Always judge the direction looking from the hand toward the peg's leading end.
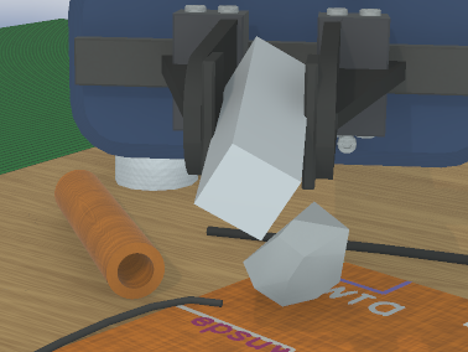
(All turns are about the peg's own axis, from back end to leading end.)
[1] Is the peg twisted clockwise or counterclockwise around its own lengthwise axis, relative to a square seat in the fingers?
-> Counterclockwise
